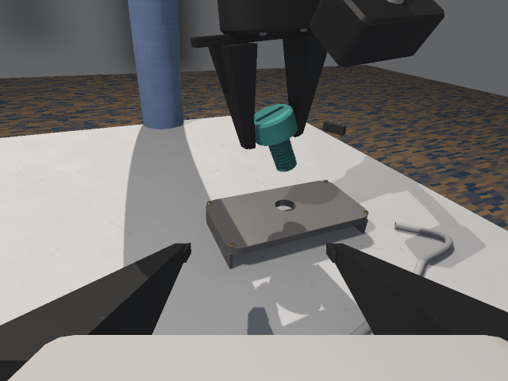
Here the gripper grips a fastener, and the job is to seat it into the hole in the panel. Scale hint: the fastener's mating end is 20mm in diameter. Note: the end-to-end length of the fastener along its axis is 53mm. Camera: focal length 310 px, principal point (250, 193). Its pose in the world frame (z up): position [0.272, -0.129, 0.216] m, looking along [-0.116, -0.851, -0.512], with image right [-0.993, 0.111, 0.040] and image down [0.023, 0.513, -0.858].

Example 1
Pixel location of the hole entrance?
(285, 205)

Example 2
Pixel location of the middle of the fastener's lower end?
(286, 165)

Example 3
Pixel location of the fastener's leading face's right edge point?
(296, 164)

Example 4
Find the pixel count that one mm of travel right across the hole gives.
1.0

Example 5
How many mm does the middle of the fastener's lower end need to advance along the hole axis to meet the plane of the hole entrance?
46.8 mm

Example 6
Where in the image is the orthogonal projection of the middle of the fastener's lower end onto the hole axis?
(290, 163)

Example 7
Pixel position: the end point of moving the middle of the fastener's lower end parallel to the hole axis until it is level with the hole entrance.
(282, 208)

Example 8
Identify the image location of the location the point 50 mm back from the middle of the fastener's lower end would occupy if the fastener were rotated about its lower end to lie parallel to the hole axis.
(292, 111)

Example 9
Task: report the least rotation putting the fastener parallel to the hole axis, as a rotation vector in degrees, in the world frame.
[3, -22, 0]

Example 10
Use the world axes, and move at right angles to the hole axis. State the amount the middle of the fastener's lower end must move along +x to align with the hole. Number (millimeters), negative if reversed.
-4.6

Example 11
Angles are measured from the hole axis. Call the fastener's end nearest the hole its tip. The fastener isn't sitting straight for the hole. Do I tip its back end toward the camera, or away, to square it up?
Away

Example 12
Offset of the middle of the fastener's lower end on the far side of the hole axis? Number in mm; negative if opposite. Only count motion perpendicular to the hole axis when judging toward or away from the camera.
-6.8

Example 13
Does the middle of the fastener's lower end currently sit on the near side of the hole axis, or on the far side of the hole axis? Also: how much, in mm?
near side, 6.8 mm

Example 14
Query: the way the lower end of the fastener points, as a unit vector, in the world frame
[-0.38, -0.06, -0.92]

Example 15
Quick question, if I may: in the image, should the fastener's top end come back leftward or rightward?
It should come back 20.4° rightward.

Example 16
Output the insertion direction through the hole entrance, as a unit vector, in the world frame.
[0.00, 0.00, -1.00]
